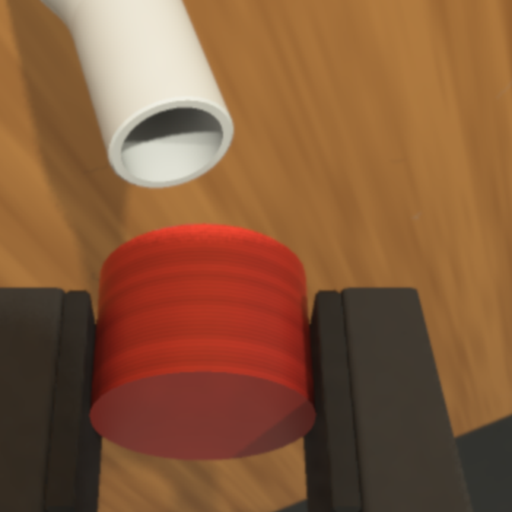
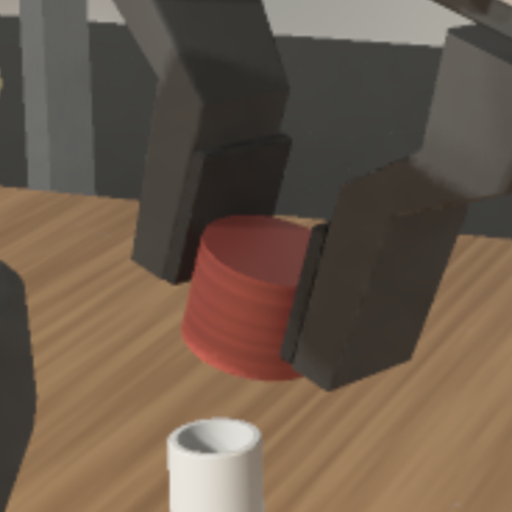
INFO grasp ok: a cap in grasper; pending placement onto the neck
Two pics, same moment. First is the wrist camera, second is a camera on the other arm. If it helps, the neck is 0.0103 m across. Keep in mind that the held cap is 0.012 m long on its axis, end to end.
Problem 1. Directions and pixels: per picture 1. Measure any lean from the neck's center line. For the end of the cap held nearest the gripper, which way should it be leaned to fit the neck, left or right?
right
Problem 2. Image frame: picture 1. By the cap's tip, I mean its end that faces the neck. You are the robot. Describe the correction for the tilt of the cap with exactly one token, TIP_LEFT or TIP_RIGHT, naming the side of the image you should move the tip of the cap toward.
TIP_LEFT
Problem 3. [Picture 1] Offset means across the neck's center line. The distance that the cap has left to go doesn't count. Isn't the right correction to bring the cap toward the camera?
Yes
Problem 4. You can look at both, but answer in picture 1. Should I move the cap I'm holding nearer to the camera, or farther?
I should move it nearer.
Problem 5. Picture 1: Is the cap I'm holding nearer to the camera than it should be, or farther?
It's farther than it should be.
